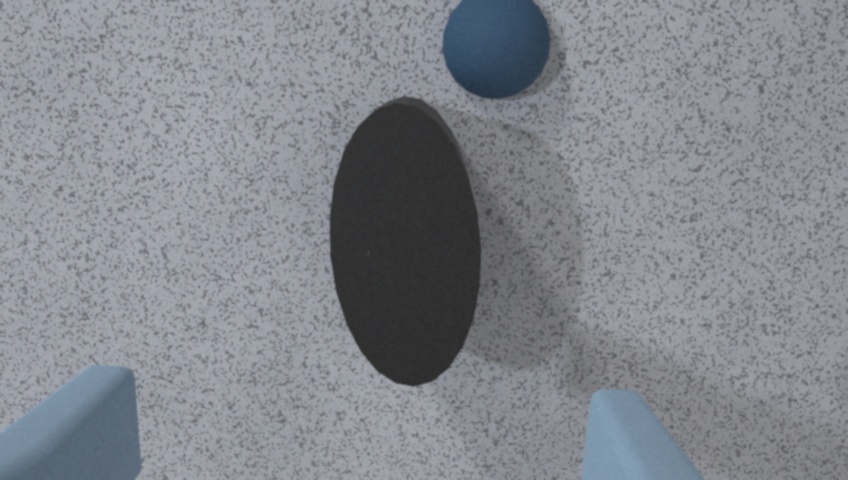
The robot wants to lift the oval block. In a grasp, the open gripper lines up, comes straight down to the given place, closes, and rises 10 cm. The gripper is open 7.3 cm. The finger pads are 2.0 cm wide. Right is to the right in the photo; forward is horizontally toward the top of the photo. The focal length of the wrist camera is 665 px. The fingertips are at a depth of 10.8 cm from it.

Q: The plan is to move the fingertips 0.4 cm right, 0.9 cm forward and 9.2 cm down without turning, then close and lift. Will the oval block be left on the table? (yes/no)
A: no
